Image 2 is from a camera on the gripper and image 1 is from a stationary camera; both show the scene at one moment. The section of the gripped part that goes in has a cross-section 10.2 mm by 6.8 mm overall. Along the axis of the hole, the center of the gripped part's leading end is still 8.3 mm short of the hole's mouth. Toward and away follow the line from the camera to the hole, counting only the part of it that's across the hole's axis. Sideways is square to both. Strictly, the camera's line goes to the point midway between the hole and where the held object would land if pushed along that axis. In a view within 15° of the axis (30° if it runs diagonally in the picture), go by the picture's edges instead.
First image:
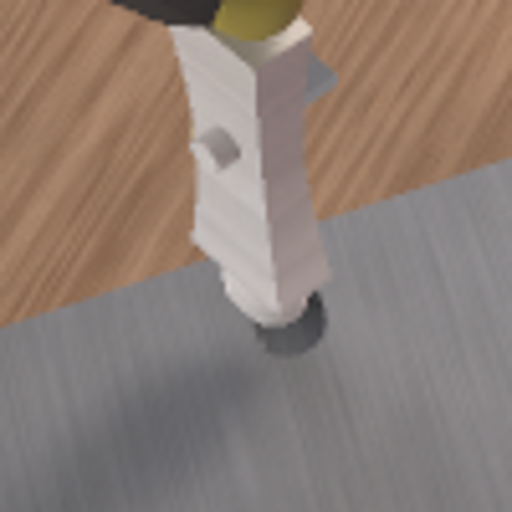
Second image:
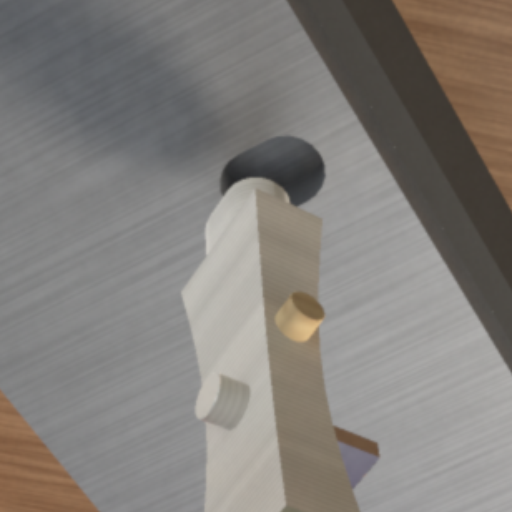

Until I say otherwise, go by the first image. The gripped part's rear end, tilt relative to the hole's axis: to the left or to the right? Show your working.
Tip at (266, 294)
30 mm back along its center line: (247, 127)
If it were straight, that would be at (196, 145)
The difference has a component of 54.0 px to the right
At about 9.85 px/mm, that's 54.0 / 9.85 = 5.5 mm
Its rear end leans asin(5.5 / 30) = 11° that way, so its tip points to the left
Answer: right
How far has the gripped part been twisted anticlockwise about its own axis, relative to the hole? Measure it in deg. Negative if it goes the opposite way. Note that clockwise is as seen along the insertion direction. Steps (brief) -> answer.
Across its tip, its midline runs from (243, 310) to (288, 277)
Matched to the hole, that would run from (237, 300) to (294, 287)
So it's rolled about 28° anticlockwise
Answer: 28
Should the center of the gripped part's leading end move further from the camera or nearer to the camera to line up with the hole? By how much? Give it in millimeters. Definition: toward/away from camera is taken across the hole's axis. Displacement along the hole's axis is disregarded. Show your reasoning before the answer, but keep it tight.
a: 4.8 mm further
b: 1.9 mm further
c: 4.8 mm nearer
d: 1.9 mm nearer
The first image: tip at (266, 294), hole at (287, 314)
The second image: tip at (247, 215), hole at (272, 178)
Let g be the gap along the axis, d the offset away from the first image's camera, and s the offset to the right in the first image
s ≈ -1.3 mm
In the first image it looks 3.1 mm out along the axis: 0.56 g + 0.83 d = 3.1
In the second image it looks 4.0 mm out along the axis: 0.45 g - 0.61 d + 0.66 s = 4.0
Solving: g = 8.3 mm, d = -1.9 mm
Answer: b
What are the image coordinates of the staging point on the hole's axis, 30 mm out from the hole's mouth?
(222, 171)
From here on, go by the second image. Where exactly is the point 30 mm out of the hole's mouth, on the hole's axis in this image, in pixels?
(257, 327)
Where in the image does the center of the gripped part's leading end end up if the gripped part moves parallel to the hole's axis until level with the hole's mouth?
(251, 178)
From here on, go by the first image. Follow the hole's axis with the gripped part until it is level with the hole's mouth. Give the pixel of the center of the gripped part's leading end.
(283, 331)
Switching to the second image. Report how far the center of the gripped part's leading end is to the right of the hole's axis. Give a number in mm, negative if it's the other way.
-2.2
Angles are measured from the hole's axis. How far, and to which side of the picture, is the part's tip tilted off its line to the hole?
7° to the left
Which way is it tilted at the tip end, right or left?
left
